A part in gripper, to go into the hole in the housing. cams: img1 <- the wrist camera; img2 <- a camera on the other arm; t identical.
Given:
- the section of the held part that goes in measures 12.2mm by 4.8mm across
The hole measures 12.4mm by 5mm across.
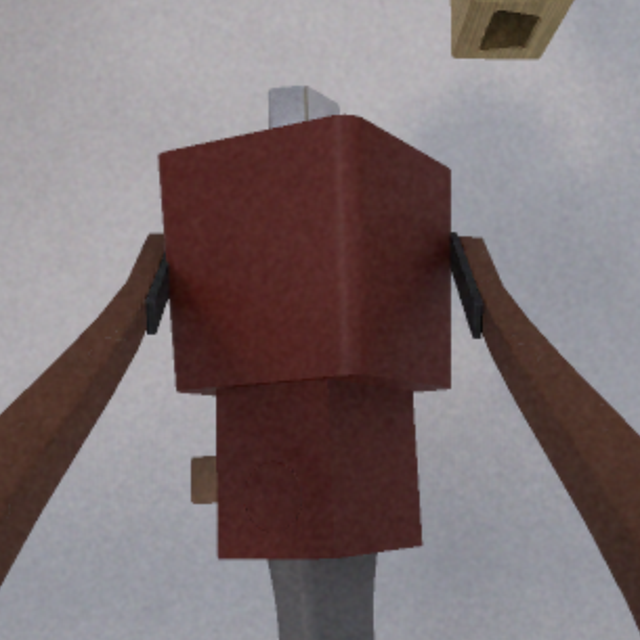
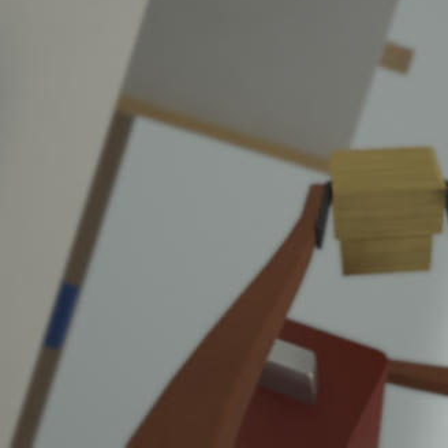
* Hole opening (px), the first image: (509, 32)
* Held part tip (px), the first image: (307, 98)
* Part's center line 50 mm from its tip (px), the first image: (323, 510)
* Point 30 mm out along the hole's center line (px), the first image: (519, 305)
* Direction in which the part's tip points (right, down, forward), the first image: [-0.04, -0.96, 0.29]
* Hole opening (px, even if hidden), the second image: (383, 257)
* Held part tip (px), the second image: (286, 354)
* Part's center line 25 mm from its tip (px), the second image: (297, 434)
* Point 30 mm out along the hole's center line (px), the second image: (380, 355)
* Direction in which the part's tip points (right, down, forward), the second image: [-0.01, -0.82, -0.57]
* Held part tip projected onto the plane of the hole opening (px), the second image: (286, 348)
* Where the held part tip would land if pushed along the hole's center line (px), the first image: (307, 87)
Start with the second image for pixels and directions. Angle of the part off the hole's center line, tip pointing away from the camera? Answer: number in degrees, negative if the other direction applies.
-3
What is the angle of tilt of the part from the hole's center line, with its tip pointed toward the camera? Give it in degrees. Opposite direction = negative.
3
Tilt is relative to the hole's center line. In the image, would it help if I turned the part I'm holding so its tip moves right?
Yes
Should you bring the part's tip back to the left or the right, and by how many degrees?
The right, 2°
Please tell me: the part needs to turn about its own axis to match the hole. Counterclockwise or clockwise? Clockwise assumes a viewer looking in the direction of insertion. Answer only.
Clockwise
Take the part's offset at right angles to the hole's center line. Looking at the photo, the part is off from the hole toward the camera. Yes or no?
Yes
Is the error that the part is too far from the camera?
No
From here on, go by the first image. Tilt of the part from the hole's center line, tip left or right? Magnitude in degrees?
Left, 3°
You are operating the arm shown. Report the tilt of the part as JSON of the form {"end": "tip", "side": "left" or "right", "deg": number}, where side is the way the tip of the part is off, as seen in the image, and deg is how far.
{"end": "tip", "side": "left", "deg": 3}
